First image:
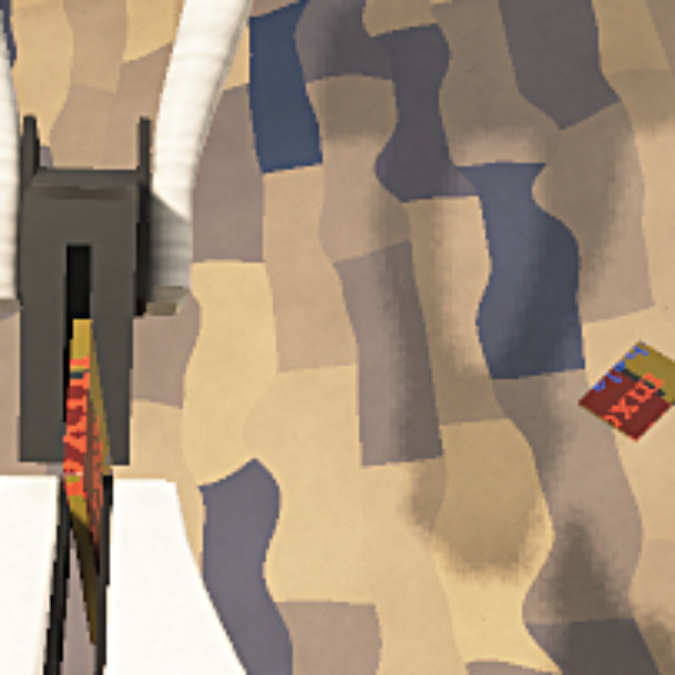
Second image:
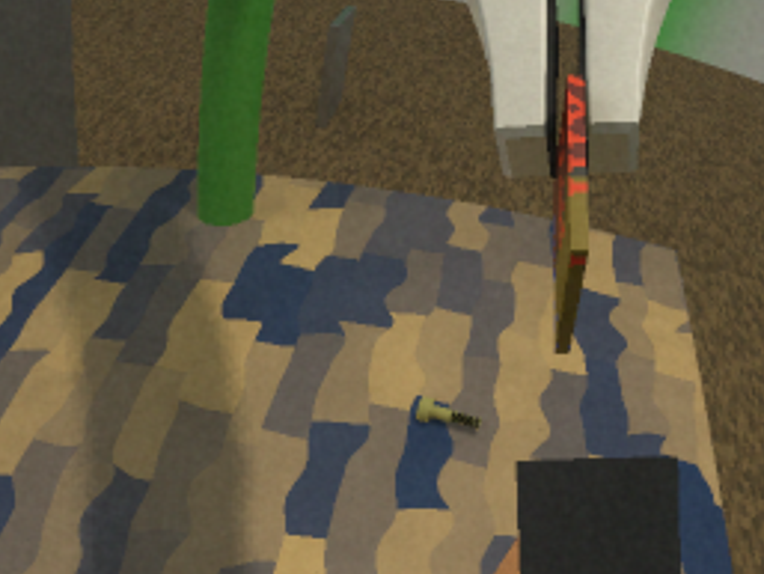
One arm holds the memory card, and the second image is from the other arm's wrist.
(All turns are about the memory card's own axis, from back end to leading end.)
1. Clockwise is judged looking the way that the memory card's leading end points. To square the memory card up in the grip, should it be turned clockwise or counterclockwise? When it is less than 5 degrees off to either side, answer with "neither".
clockwise

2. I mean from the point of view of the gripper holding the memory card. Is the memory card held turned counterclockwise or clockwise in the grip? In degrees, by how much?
counterclockwise, 8 degrees
